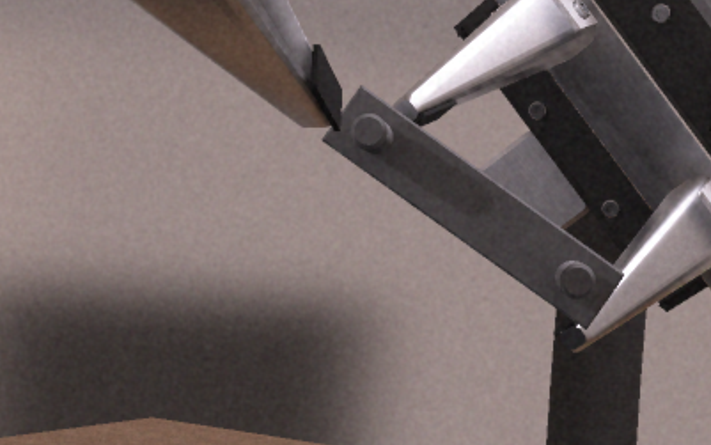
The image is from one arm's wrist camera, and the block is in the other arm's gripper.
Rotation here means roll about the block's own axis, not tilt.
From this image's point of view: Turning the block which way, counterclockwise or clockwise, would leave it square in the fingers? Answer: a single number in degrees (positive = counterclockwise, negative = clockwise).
-17.6
